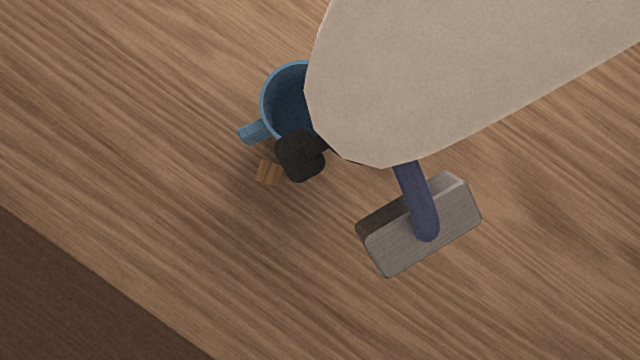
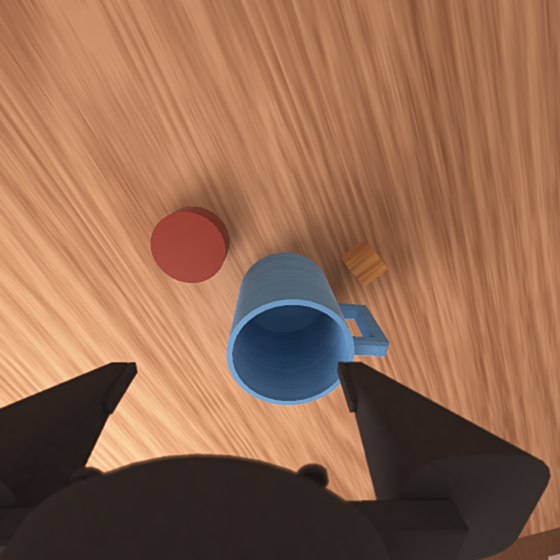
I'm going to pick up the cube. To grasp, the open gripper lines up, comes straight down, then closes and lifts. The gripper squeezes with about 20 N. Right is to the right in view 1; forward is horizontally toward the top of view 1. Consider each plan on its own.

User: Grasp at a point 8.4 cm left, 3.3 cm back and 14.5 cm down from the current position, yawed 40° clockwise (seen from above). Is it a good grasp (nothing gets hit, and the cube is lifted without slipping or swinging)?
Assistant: Yes.

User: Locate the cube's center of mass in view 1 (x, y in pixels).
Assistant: (269, 173)

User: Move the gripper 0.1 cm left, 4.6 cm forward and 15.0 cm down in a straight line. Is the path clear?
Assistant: No.

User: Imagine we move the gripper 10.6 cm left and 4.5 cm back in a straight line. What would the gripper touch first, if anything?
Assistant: Nothing

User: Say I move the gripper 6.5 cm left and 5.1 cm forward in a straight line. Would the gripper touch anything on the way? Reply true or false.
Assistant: false

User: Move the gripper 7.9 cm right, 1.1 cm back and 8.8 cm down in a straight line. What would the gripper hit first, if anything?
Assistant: Nothing
